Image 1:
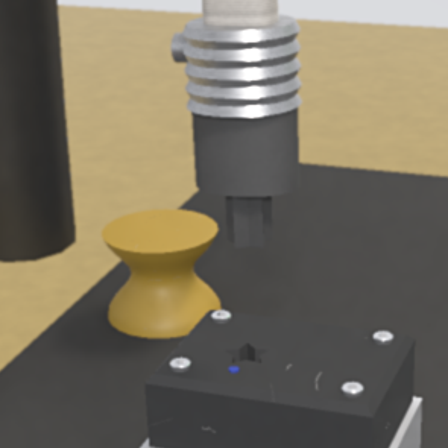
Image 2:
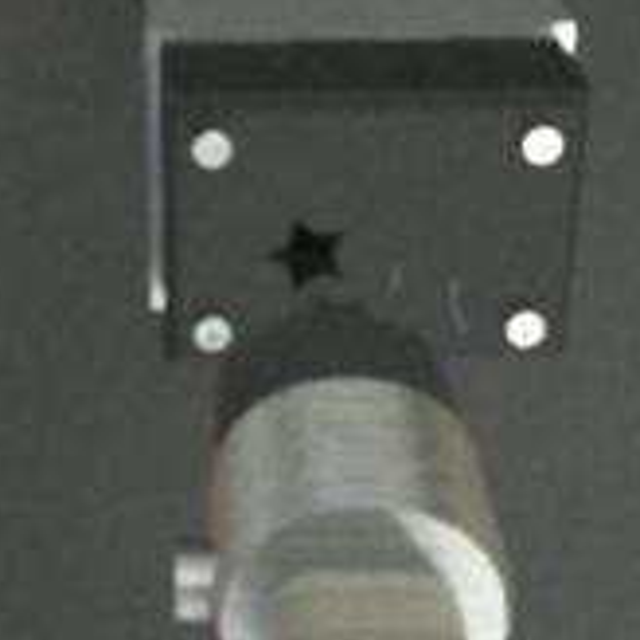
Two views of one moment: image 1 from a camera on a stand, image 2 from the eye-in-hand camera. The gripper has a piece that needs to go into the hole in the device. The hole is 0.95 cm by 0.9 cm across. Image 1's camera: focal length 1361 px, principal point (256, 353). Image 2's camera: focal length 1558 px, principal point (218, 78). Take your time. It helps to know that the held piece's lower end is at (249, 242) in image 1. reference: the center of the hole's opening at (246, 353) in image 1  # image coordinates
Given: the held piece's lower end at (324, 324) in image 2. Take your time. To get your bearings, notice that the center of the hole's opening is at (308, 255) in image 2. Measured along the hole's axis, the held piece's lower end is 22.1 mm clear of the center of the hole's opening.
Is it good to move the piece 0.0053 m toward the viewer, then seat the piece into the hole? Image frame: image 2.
Not yet. That move goes the wrong way. Swing the piece's tail end 3.9° away from the viewer, pivoting on its leading end. Shift the piece 0.0053 m away from the viewer. Then push it straight in.
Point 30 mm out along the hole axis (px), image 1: (242, 215)
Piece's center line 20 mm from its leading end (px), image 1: (245, 143)
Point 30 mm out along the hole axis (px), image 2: (336, 418)
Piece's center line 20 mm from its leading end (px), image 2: (339, 441)
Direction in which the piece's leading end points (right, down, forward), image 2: [0.00, -0.34, 0.94]
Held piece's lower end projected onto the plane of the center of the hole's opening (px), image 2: (304, 214)
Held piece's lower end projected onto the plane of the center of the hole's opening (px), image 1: (252, 342)
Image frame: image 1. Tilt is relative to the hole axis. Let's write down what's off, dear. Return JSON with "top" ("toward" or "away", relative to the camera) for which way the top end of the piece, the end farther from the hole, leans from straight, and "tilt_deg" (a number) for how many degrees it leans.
{"top": "away", "tilt_deg": 4.1}
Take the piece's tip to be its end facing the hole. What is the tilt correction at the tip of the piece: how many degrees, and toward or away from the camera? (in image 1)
4.1° away from the camera
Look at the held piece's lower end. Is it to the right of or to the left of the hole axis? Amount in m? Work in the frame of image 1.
0.0013 m right
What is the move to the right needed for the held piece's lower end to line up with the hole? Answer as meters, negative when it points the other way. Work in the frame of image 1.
-0.0013
